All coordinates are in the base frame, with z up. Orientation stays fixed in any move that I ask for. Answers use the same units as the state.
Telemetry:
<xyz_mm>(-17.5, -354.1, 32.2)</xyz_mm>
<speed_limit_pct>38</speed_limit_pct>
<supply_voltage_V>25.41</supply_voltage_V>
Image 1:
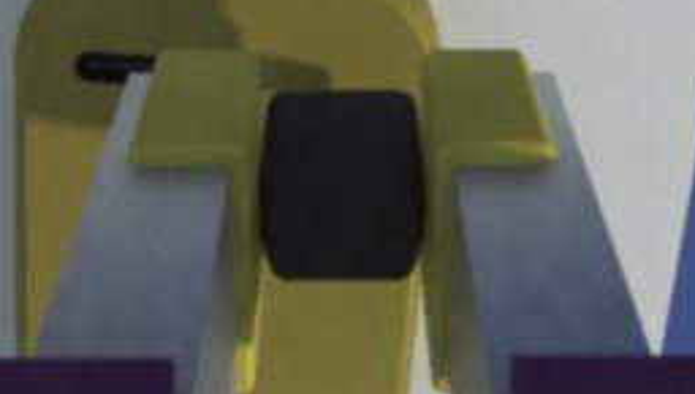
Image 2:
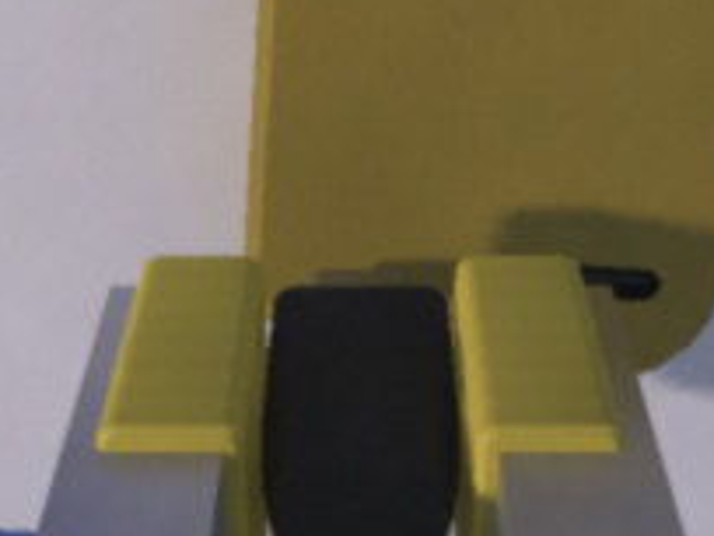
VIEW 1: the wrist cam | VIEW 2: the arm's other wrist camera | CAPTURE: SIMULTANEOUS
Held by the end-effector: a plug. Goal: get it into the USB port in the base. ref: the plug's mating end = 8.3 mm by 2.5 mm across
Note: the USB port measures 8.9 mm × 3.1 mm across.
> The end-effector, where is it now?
(-17.5, -354.1, 32.2)
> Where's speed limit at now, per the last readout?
38%
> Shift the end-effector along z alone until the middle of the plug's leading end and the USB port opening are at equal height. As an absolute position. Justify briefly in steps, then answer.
Now at (-17.5, -354.1, 32.2)
Move by (0.0, 0.0, -3.2)
x: -17.5 + 0.0 = -17.5
y: -354.1 + 0.0 = -354.1
z: 32.2 - 3.2 = 29.0
So: (-17.5, -354.1, 29.0)
